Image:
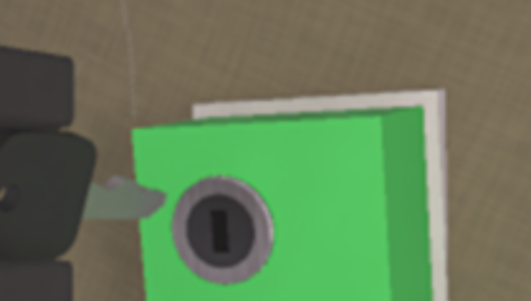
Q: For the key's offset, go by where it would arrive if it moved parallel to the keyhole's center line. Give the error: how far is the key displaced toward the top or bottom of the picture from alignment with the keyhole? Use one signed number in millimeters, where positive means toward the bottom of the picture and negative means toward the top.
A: -9 mm
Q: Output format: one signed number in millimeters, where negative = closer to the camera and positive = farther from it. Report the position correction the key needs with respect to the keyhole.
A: -6
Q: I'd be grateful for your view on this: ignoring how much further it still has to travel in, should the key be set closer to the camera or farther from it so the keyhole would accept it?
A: closer
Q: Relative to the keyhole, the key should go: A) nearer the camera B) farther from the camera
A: A
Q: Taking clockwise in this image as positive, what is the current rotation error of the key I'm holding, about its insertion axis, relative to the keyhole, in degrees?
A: +19.6°
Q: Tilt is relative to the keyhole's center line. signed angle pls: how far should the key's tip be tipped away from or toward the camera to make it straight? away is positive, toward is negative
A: +10.5°
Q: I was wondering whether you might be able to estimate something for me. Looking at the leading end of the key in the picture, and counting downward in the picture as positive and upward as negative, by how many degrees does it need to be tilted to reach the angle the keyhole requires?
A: -12.3°
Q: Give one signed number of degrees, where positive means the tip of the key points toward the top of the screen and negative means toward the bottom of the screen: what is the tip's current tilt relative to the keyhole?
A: -12.3
